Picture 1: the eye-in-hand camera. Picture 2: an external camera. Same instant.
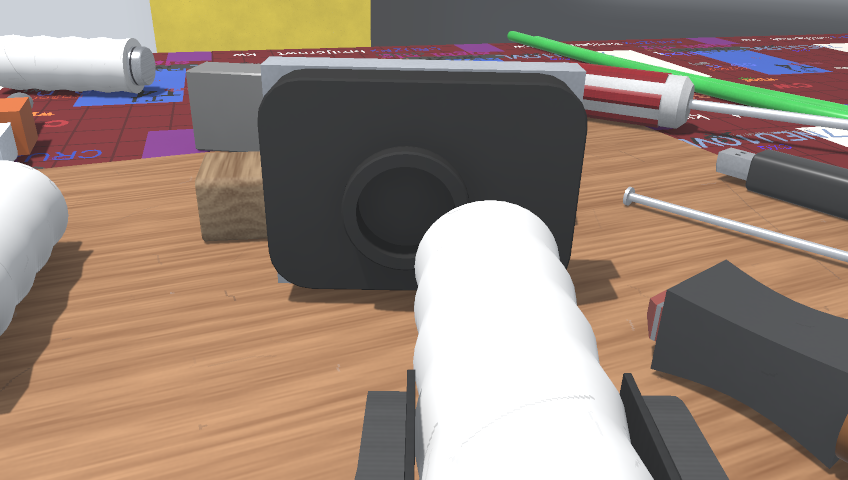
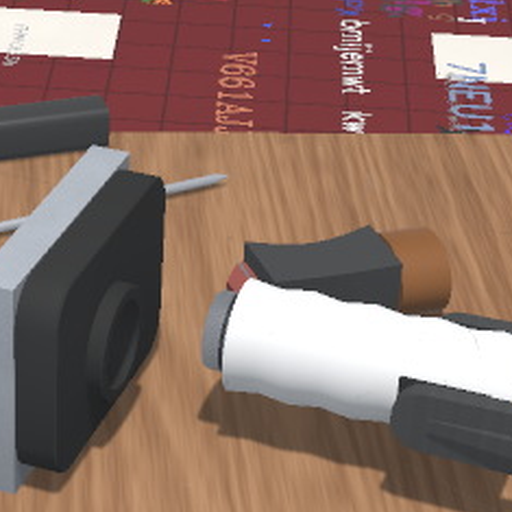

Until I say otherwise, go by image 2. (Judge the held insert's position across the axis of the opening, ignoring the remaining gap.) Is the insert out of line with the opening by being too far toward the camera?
No
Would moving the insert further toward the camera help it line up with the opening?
Yes
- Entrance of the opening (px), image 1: (405, 214)
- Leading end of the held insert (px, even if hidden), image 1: (483, 251)
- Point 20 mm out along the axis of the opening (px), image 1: (403, 258)
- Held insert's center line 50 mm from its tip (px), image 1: (519, 440)
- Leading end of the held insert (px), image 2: (213, 328)
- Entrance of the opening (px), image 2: (123, 344)
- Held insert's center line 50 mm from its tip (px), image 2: (432, 377)
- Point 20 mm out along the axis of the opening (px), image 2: (209, 364)
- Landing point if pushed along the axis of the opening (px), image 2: (147, 313)
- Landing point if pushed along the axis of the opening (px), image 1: (477, 217)
